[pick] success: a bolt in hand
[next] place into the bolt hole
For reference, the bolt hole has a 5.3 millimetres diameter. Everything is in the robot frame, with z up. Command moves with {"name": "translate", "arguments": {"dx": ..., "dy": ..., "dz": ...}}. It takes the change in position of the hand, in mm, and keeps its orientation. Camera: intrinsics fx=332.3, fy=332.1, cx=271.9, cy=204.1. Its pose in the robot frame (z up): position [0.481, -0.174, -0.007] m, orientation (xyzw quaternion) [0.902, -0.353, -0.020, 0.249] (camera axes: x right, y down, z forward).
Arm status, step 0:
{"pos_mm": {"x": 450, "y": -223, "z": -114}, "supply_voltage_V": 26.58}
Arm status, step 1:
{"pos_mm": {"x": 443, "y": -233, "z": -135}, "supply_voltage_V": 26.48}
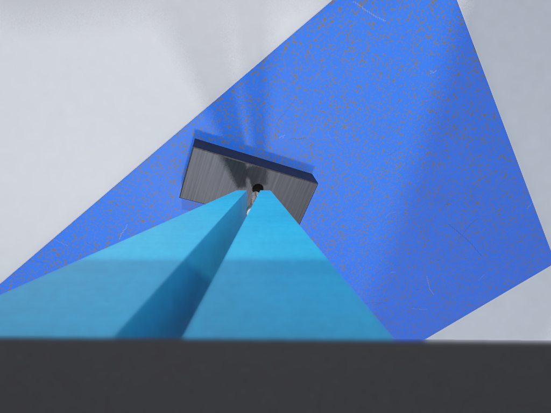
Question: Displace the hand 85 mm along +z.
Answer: {"name": "translate", "arguments": {"dx": 0, "dy": 0, "dz": 85}}

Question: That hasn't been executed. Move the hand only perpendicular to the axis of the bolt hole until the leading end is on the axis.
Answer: {"name": "translate", "arguments": {"dx": 1, "dy": -1, "dz": 0}}

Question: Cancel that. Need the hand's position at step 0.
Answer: {"x": 450, "y": -223, "z": -114}
